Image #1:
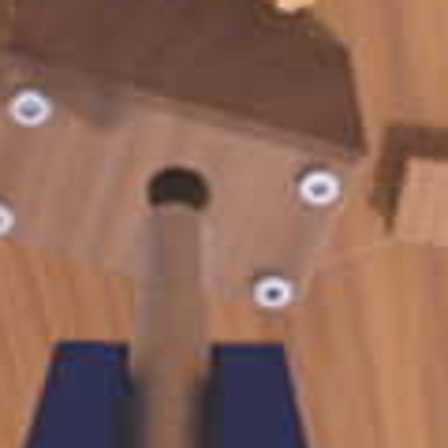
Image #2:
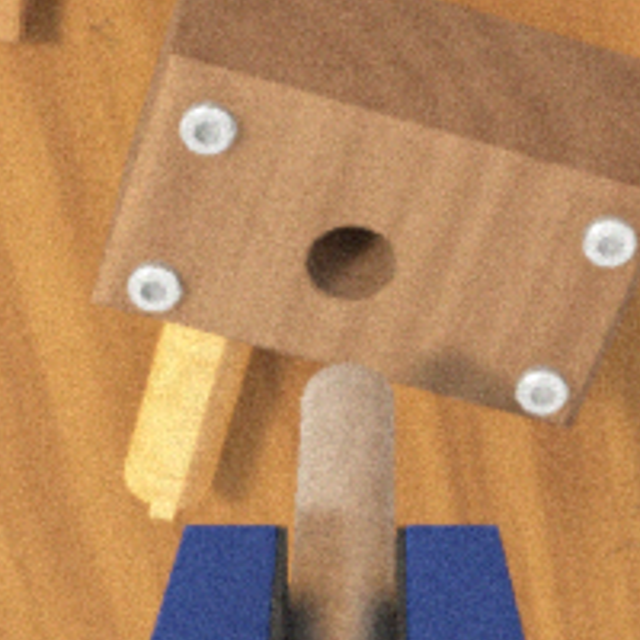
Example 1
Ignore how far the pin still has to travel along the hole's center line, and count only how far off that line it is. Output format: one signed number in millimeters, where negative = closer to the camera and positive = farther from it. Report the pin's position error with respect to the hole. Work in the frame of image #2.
5
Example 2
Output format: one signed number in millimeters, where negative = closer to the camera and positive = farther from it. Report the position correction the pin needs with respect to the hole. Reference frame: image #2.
-5
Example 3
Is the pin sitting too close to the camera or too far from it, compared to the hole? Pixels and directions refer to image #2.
Too far
